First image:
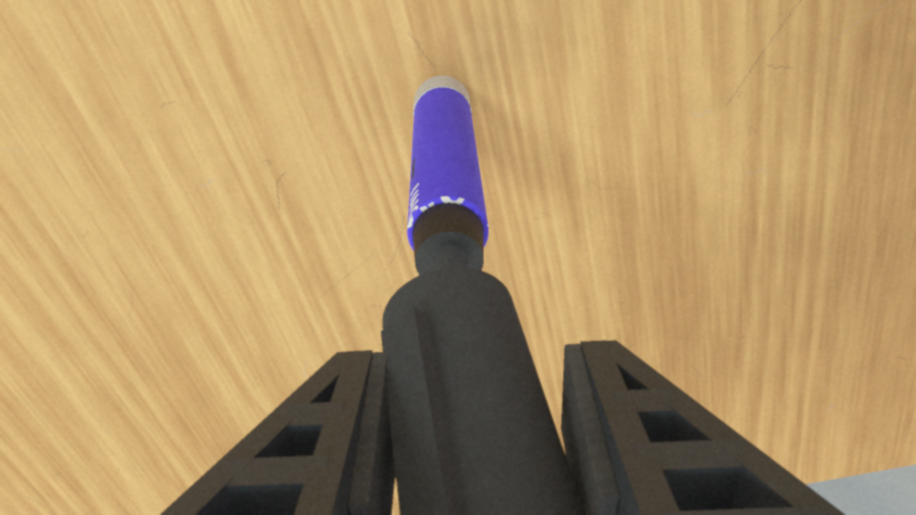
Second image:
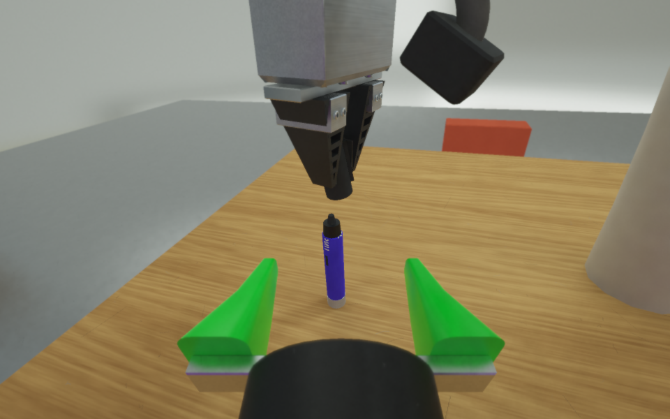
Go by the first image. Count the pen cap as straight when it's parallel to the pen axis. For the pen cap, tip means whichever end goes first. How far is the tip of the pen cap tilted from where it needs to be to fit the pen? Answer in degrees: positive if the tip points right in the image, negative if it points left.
-7.3°
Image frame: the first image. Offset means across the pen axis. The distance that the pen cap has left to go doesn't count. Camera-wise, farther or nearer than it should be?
Nearer
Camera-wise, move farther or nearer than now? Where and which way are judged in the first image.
Farther
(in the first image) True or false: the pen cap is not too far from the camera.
True
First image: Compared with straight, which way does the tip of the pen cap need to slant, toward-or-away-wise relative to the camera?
Away from the camera
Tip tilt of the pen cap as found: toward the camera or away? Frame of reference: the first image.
As found, the tip is tilted 6.9° toward the camera.
